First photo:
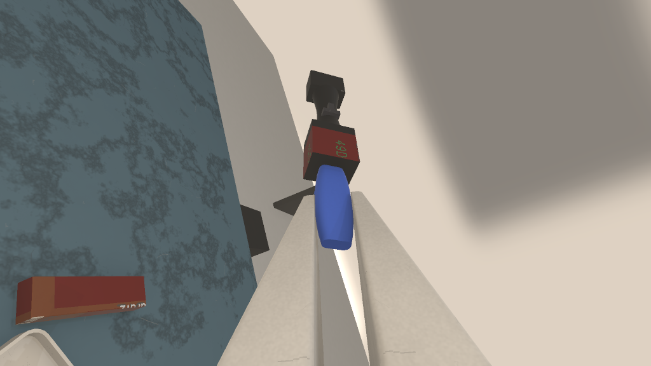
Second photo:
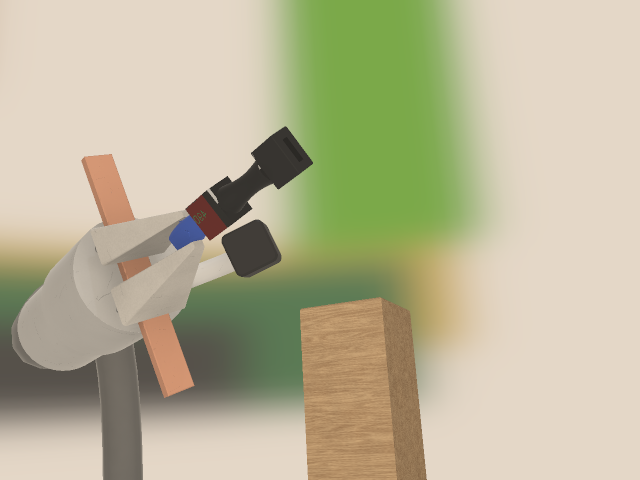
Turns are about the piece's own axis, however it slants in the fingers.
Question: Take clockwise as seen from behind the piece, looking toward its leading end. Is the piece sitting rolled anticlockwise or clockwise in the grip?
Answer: Clockwise
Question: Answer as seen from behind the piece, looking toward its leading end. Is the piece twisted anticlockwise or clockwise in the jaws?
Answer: Clockwise
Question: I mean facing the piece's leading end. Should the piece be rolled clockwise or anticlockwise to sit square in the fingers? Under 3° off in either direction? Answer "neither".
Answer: Clockwise
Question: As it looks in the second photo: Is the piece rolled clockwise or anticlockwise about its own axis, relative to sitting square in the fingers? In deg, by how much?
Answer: 21° anticlockwise
